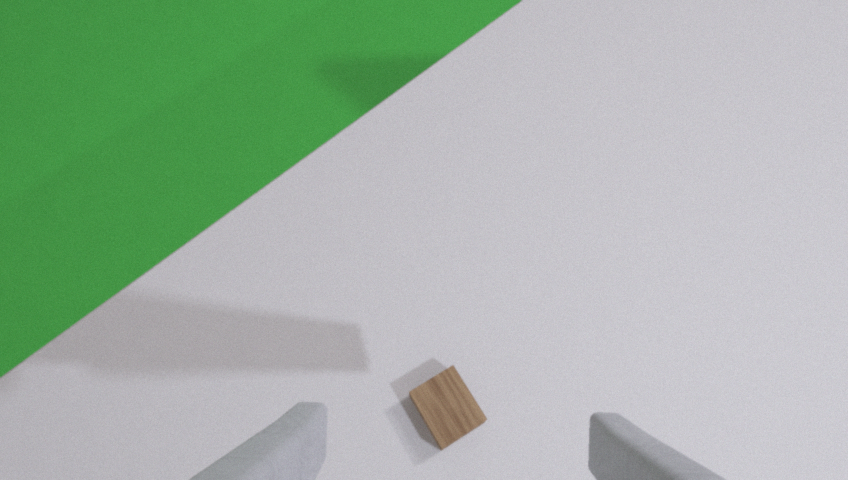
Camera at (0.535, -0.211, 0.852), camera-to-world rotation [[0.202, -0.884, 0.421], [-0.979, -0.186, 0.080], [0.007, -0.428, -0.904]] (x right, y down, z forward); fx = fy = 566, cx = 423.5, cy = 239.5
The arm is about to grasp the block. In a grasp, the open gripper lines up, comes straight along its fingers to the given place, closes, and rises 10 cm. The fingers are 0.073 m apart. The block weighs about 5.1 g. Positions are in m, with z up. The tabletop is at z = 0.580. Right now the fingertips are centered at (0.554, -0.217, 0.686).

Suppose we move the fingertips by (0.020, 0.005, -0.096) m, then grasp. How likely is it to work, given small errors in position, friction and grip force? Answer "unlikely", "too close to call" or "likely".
too close to call

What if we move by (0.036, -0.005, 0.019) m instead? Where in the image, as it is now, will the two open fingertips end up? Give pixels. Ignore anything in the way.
(370, 293) and (636, 302)

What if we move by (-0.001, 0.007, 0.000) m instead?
(300, 431) and (561, 440)

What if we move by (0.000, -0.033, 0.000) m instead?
(442, 459) and (709, 468)

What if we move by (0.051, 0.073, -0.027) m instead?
(186, 258) and (382, 265)

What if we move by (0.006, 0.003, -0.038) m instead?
(340, 428) and (552, 436)

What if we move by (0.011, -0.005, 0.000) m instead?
(355, 397) and (610, 406)
